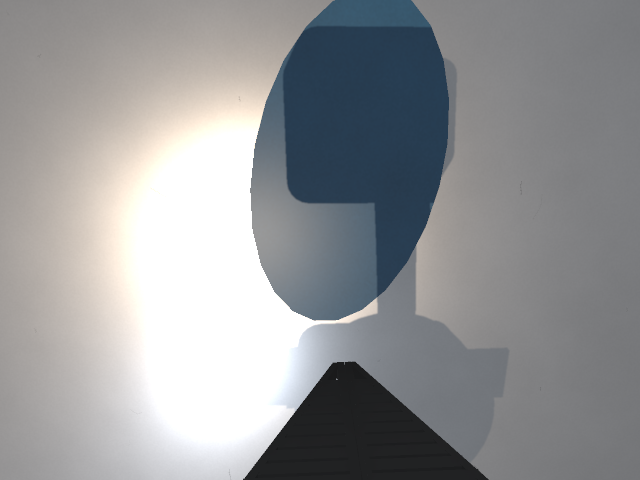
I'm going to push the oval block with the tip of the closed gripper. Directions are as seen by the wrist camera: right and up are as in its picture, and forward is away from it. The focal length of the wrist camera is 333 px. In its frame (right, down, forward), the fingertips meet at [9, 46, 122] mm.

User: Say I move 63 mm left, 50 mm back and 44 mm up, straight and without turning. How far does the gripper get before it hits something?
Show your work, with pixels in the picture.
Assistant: Path of the gripper's tip: [343, 367] to [70, 249]
Height above the table: 11 mm to 51 mm
Nothing is in the way.
Answer: All the way
